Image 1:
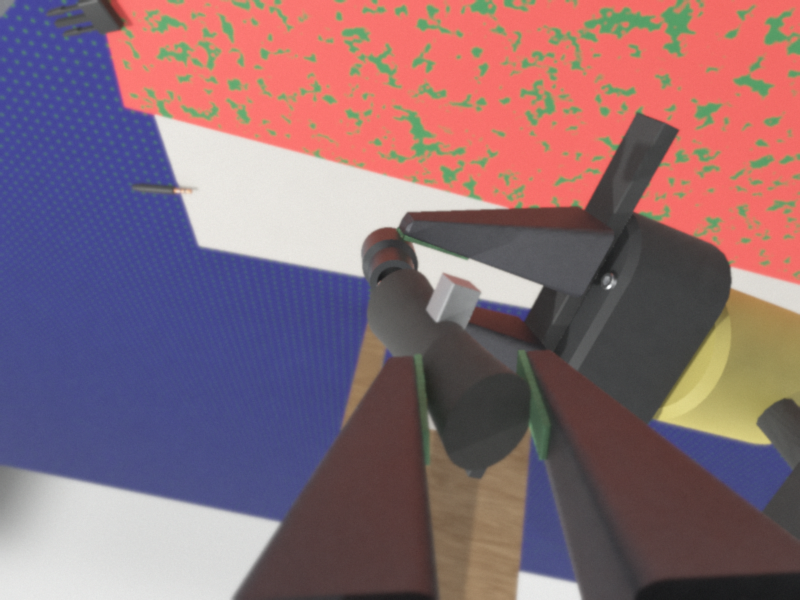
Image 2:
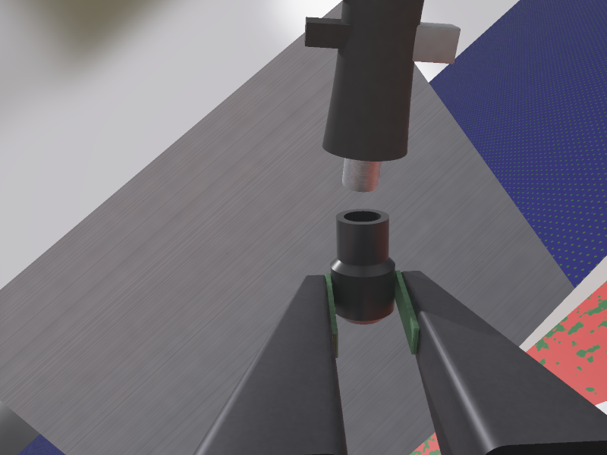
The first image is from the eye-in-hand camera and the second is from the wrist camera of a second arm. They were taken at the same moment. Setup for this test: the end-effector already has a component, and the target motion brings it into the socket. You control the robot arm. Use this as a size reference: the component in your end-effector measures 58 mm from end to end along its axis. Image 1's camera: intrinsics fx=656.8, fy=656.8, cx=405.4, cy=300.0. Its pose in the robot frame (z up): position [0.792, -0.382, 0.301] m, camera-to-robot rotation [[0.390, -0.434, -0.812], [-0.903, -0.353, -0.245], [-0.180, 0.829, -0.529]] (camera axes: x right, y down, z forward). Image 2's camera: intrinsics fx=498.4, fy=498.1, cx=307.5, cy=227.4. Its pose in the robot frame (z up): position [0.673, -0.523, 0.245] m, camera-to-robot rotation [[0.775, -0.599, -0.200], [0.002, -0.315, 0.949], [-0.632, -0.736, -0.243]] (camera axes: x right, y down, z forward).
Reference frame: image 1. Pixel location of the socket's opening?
(393, 282)
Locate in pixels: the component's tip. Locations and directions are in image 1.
(389, 292)
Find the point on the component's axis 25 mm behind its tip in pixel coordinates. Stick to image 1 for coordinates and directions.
(423, 336)
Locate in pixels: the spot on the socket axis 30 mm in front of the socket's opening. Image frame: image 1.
(404, 337)
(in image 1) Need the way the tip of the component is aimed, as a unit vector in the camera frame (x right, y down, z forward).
[-0.30, -0.37, 0.88]
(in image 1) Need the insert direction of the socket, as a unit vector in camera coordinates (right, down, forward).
[-0.09, -0.40, 0.91]
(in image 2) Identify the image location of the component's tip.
(359, 184)
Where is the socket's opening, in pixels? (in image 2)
(362, 216)
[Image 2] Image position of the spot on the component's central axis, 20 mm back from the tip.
(371, 93)
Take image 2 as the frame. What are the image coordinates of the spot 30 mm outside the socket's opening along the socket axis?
(362, 74)
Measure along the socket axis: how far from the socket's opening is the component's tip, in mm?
6.8 mm
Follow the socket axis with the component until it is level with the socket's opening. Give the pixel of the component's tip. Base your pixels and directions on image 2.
(360, 214)
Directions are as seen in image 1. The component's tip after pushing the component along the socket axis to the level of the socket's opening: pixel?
(387, 281)
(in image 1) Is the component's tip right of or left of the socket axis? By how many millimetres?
1.3 mm left
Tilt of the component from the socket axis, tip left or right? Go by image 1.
left
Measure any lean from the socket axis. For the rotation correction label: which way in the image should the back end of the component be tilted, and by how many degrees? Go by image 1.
Left, 12.0°
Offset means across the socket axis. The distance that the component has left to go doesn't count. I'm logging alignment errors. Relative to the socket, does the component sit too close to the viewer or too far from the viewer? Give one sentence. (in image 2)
It sits too far from the viewer.
